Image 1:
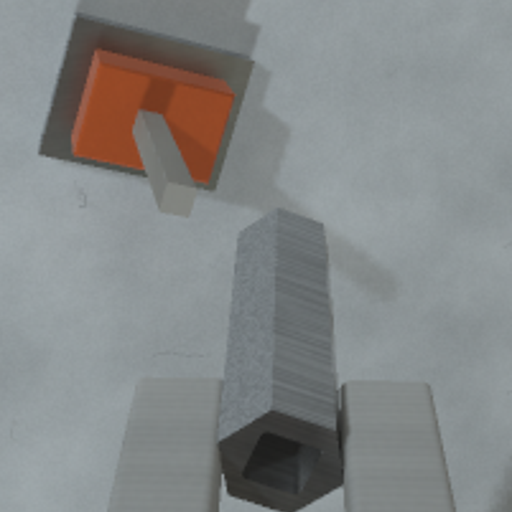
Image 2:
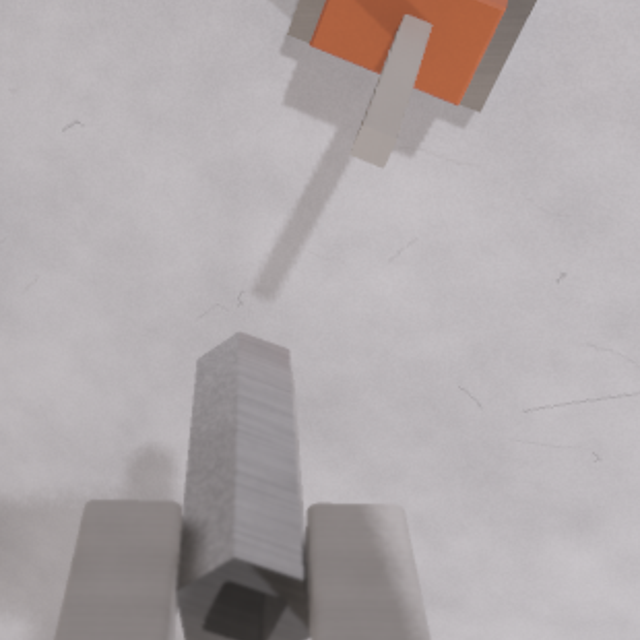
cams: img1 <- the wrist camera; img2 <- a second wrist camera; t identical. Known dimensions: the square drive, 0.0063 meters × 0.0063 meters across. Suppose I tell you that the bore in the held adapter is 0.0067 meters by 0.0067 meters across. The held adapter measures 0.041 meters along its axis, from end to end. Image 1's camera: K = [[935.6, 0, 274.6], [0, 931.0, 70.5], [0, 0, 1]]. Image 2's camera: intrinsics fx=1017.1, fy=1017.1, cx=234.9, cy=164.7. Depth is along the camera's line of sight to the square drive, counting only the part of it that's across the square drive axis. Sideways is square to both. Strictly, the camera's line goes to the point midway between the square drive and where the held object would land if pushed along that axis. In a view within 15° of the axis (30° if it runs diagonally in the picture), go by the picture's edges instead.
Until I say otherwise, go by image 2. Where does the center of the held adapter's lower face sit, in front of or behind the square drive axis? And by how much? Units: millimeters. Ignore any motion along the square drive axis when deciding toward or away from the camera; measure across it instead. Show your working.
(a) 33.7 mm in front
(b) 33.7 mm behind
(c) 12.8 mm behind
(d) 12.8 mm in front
Image 2: leading end at (246, 375), square drive at (373, 146)
Image 1: leading end at (284, 248), square drive at (178, 200)
Let g be the gap along the axis, d the offset away from image 2's camera, and s the offset to the right in image 2
s ≈ -5.5 mm
In image 2 it looks 34.7 mm out along the axis: 0.48 g + 0.87 d + 0.03 s = 34.7
In image 1 it looks 12.4 mm out along the axis: 0.39 g - 0.76 d - 0.52 s = 12.4
Solving: g = 49.4 mm, d = 12.8 mm
Answer: c

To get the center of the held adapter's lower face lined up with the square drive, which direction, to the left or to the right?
Right

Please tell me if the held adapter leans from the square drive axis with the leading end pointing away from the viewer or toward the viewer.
Away

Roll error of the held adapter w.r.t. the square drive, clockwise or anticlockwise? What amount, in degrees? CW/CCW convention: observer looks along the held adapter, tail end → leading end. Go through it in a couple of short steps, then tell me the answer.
Across its leading end, its midline runs from (200, 359) to (292, 392)
Matched to the square drive, that would run from (199, 361) to (293, 389)
So it's rolled about 4° clockwise
Answer: Clockwise, 4°

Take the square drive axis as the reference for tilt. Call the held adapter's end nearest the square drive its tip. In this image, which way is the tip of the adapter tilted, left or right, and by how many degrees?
Left, 12 degrees

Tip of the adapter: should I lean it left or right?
Right.

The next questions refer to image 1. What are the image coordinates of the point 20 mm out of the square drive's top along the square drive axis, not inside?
(194, 240)

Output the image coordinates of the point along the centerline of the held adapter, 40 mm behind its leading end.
(281, 453)

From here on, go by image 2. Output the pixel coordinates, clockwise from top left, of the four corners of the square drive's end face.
(362, 124), (397, 138), (383, 169), (349, 154)

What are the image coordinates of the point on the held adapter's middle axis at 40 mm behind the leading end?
(244, 603)

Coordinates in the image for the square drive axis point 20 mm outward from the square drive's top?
(352, 207)

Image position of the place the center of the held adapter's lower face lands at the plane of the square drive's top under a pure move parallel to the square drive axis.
(320, 193)

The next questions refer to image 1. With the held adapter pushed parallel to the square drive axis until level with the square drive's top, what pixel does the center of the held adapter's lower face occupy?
(220, 145)

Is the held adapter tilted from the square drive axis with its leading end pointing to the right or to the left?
Right

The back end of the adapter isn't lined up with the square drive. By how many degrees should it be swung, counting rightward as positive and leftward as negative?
+17°
